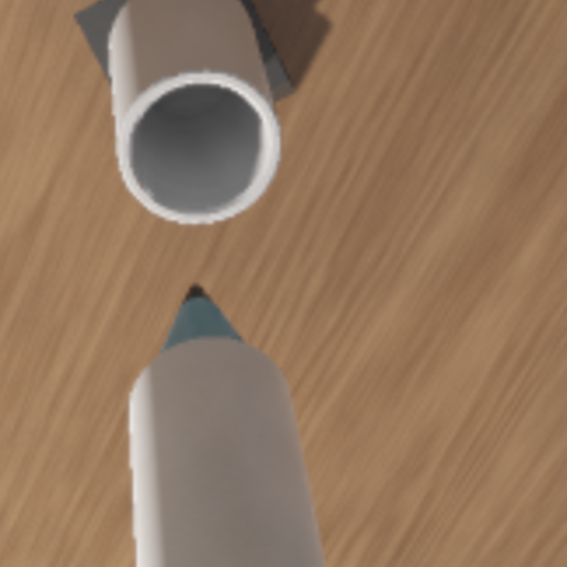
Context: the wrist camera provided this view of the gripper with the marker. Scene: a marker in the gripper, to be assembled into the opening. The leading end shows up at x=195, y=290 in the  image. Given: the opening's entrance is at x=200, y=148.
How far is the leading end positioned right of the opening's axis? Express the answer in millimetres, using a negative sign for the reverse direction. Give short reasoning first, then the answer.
Leading end at x=195, y=290, opening at x=200, y=148
Gap along the axis ≈ 51.0 mm
Pushed straight in, it lands at x=172, y=137
Its miss has a component of 25.5 px left
Scale that way ≈ 6.68 px/mm
Offset = 25.5 / 6.68 = 3.8 mm
Answer: -3.8
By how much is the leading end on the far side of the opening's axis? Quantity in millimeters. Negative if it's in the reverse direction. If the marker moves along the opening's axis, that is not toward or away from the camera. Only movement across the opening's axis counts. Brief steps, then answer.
Leading end at x=195, y=290, opening at x=200, y=148
Gap along the axis ≈ 51.0 mm
Pushed straight in, it lands at x=172, y=137
Its miss has a component of 16.7 px toward the camera
Scale that way ≈ 6.23 px/mm
Offset = 16.7 / 6.23 = 2.7 mm
Answer: -2.7
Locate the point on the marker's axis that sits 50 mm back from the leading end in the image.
x=220, y=491
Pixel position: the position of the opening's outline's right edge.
x=267, y=136
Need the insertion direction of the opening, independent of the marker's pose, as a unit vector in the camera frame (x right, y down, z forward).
[-0.01, -0.55, 0.83]
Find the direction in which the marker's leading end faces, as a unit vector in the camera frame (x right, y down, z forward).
[0.01, -0.53, 0.85]
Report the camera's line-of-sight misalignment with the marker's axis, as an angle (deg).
25°
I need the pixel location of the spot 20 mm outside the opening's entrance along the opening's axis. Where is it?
x=209, y=203
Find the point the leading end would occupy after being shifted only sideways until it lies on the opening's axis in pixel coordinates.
x=227, y=303
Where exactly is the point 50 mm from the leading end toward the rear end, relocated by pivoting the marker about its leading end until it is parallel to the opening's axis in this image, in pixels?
x=227, y=504
